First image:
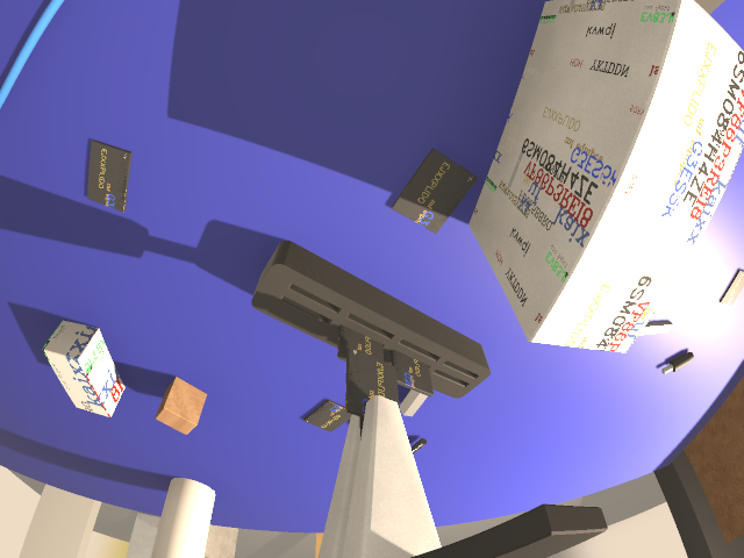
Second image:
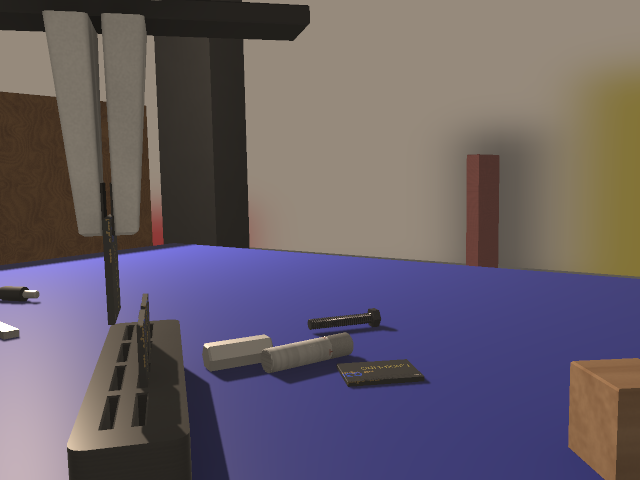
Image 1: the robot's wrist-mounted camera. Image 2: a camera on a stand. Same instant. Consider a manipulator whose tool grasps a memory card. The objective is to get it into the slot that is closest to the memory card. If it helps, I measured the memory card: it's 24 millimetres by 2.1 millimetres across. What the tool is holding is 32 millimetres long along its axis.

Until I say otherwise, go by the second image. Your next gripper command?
It's lined up and straight, so push it straight in.

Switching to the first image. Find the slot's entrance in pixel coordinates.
x=370, y=326

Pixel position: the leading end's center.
x=371, y=358

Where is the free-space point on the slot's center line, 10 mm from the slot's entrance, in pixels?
x=371, y=341

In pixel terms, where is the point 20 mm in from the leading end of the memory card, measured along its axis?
x=373, y=395

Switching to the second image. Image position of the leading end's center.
x=114, y=316

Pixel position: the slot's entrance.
x=118, y=377

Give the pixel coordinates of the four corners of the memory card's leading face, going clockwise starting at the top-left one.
x=114, y=308, x=120, y=308, x=115, y=324, x=108, y=325

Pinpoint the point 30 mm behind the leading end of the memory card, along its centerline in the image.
x=109, y=222

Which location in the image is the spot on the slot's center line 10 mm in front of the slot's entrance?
x=116, y=347

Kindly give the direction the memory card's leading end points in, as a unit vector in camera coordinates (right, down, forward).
[0.02, 0.99, 0.11]

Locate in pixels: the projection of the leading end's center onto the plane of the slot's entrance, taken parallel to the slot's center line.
x=118, y=377

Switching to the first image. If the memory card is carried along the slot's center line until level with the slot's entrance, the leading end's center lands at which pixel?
x=370, y=326
